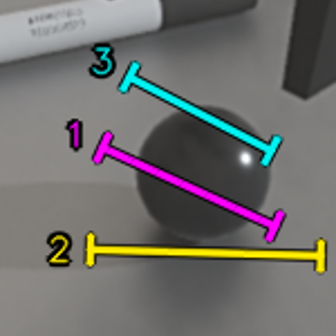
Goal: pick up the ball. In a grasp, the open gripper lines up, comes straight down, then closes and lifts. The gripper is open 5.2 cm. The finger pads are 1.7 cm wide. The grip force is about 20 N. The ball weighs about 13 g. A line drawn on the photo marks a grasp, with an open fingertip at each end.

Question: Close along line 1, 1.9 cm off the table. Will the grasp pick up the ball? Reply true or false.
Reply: true
